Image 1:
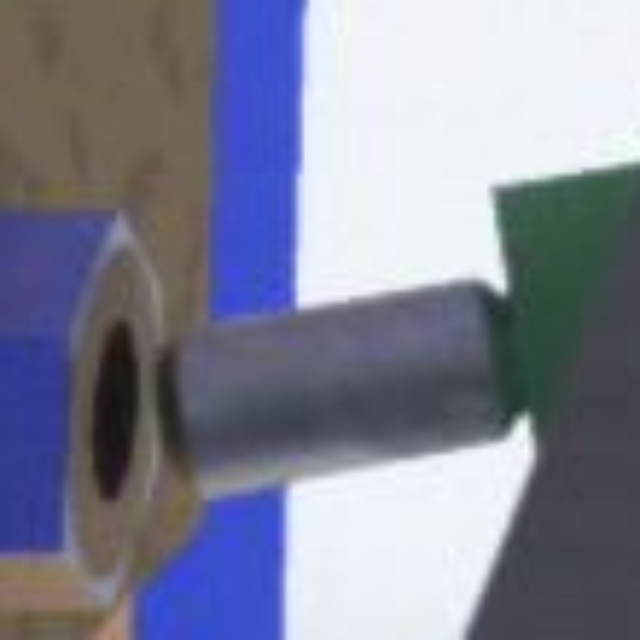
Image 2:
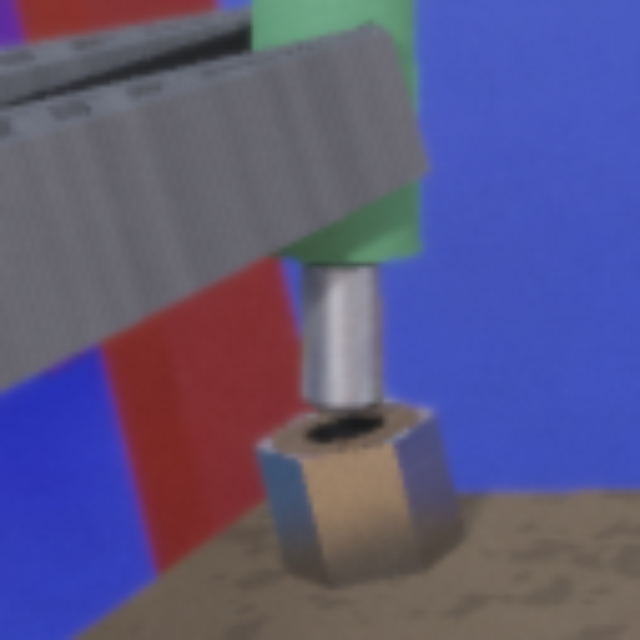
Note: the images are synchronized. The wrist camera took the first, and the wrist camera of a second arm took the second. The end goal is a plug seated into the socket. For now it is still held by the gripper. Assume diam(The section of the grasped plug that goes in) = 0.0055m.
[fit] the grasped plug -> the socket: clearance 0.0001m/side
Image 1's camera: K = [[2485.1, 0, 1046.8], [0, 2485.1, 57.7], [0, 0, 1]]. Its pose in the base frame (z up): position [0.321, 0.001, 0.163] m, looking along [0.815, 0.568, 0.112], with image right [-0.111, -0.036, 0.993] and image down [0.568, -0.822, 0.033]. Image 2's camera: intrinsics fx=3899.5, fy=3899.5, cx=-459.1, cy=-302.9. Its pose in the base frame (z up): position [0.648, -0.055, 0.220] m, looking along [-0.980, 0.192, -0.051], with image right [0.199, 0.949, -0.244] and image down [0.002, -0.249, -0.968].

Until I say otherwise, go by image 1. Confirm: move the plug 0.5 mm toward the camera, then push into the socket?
Not yet. Tilt the plug's tail end 12° down in the image and 5° toward the camera, pivoting on its leading end. Then make that move, and push it straight in.
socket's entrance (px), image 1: (114,411)
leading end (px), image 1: (166,418)
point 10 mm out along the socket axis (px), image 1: (439,416)
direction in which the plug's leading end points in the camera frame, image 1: [-0.96, 0.16, -0.23]
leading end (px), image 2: (344,410)
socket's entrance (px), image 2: (345,429)
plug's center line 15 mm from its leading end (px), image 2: (338,193)
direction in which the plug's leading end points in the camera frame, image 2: [0.03, 1.00, -0.01]
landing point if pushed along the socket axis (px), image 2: (349,430)
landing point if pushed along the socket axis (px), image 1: (118,417)
